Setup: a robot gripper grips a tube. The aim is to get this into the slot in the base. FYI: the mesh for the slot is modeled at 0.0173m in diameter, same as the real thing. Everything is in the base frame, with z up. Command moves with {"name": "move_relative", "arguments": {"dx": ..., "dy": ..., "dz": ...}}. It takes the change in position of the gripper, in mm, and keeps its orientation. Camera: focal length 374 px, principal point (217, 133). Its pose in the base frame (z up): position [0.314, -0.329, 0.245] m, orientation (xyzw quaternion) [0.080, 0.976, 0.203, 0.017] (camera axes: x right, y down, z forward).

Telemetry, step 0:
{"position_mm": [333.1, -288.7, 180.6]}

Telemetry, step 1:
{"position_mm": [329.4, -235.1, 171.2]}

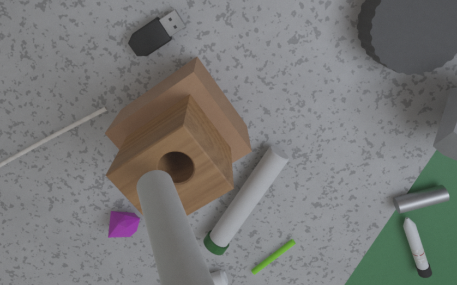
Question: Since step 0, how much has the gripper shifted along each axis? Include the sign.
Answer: [-3.7, 53.6, -9.4]
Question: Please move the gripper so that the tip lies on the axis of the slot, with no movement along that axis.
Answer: {"name": "move_relative", "arguments": {"dx": -8.6, "dy": 0.0, "dz": 0.0}}
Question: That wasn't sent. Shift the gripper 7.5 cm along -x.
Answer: {"name": "move_relative", "arguments": {"dx": -75.0, "dy": 0.0, "dz": 0.0}}
